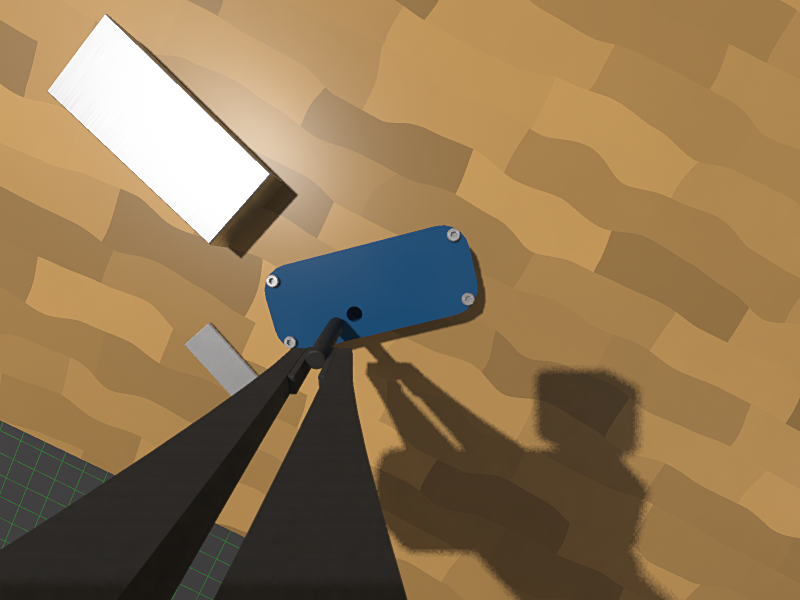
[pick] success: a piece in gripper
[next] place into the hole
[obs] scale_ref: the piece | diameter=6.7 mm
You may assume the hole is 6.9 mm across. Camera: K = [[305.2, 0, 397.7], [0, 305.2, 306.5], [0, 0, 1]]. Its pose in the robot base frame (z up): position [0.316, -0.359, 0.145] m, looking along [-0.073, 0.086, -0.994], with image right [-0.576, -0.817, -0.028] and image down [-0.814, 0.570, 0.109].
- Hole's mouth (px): [354, 314]
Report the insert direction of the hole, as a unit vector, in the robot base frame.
[0.00, 0.00, -1.00]
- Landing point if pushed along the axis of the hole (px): [337, 323]
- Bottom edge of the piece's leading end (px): [336, 330]
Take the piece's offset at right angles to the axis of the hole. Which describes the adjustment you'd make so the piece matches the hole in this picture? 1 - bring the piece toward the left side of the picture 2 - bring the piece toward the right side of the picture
2
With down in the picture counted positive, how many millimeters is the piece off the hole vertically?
4.1 mm
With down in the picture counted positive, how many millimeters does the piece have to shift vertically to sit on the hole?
-4.1 mm
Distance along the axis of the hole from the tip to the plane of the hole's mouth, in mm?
Hard to tell when looking along the axis: roughly 0 to 6 mm. A side view would help.
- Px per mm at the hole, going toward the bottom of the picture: 2.3
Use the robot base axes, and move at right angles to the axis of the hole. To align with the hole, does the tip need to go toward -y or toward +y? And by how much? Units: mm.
8.5 mm -y
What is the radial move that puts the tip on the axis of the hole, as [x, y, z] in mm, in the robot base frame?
[-0.9, -8.5, 0.0]
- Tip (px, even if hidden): [336, 324]
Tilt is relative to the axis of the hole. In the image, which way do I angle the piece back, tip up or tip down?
Tip down
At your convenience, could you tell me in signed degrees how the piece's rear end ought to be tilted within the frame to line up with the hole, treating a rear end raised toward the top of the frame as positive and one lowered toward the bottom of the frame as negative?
+10°
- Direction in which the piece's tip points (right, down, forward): [0.00, -0.28, 0.96]
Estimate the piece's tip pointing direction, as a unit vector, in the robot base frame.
[0.16, -0.08, -0.98]
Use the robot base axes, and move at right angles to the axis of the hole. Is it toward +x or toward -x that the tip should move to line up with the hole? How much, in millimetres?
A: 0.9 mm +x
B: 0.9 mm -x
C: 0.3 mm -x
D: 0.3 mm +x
B
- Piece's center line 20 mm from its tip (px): [325, 342]
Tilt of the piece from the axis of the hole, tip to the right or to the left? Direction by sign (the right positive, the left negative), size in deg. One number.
-2
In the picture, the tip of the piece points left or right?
left
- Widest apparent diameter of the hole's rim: 16 px
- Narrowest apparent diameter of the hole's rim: 16 px
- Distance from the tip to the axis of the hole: 8.5 mm
